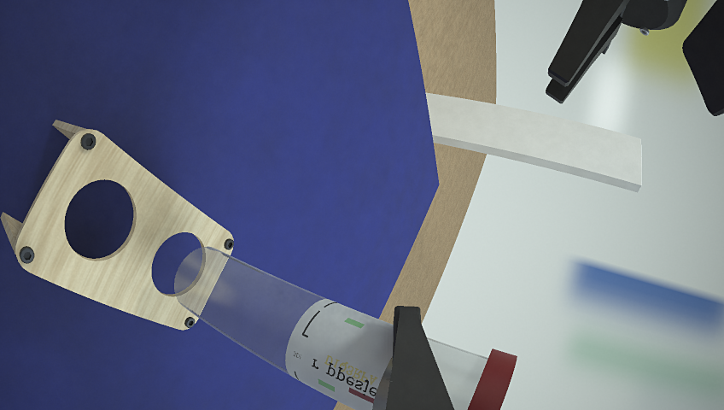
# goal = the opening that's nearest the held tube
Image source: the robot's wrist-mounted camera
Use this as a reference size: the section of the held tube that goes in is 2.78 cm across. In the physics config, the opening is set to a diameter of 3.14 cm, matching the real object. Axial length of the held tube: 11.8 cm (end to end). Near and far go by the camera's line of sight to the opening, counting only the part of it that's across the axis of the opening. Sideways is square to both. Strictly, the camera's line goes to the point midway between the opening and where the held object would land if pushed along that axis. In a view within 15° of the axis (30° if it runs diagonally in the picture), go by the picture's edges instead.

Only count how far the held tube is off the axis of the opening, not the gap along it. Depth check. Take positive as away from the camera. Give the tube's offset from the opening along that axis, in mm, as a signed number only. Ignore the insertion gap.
-5.5

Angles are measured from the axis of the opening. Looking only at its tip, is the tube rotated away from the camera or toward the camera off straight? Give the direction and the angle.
Away from the camera, 2°
